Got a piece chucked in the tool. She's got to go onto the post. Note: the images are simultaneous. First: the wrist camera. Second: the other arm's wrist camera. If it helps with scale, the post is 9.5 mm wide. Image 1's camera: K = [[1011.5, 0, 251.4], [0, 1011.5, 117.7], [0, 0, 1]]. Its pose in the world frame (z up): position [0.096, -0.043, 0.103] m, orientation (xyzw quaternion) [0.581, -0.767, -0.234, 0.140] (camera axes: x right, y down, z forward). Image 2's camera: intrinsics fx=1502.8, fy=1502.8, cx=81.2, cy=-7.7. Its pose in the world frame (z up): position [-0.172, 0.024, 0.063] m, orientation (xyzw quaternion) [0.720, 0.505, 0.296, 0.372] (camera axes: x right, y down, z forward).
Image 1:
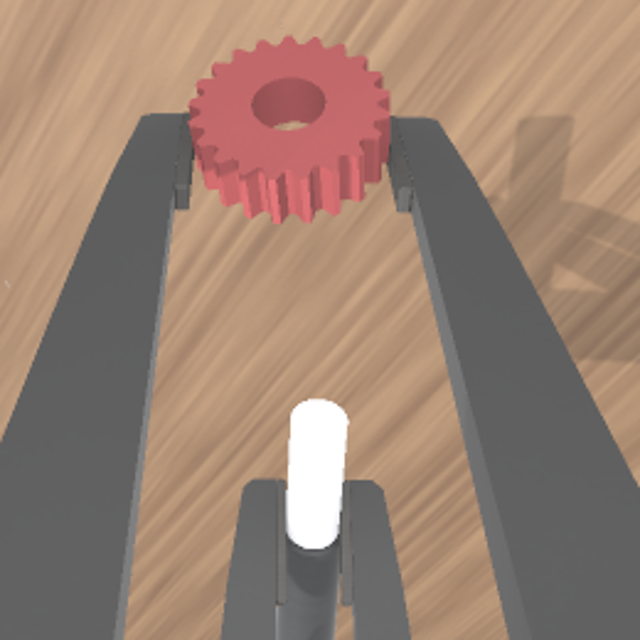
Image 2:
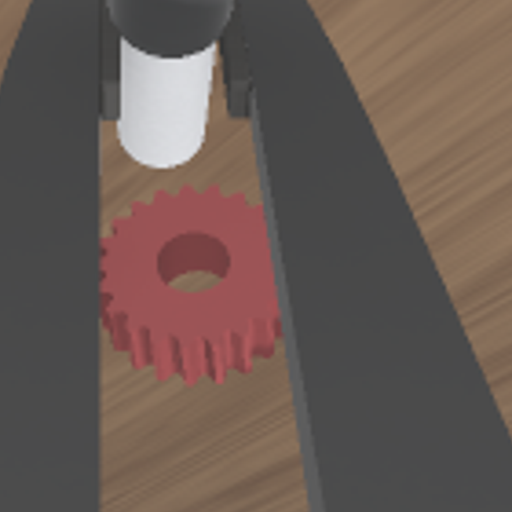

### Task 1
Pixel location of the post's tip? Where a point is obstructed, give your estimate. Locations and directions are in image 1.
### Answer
(319, 420)
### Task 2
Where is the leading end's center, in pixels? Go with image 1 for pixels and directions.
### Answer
(292, 147)
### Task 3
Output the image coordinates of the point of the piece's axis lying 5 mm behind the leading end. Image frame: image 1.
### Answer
(290, 123)
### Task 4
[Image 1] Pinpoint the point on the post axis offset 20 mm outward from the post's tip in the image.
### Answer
(325, 327)
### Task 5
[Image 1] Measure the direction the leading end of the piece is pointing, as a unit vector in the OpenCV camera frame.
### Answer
[0.09, 0.70, 0.71]
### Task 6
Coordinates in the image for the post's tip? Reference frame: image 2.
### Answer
(161, 127)
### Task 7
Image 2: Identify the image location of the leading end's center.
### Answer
(193, 261)
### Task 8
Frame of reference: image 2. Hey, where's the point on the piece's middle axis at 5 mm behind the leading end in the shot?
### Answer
(195, 283)
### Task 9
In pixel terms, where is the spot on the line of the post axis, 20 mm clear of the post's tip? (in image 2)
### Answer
(155, 200)
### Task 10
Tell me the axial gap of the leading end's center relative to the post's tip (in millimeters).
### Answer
50.4 mm
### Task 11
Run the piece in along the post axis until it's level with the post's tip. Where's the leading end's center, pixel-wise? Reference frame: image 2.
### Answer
(215, 98)
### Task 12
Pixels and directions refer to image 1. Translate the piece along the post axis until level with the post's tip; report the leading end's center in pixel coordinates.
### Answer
(281, 403)
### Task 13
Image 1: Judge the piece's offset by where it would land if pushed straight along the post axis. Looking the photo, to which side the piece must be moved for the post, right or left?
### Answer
Right
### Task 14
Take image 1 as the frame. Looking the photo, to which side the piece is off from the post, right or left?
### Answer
Left
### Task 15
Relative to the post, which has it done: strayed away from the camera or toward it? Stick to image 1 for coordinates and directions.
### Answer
away
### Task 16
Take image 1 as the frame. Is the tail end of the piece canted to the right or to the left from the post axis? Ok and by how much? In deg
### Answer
Left, 4.9 degrees
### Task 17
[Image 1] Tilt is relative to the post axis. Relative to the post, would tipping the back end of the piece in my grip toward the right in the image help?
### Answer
Yes
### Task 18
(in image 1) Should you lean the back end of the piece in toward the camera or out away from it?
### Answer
away
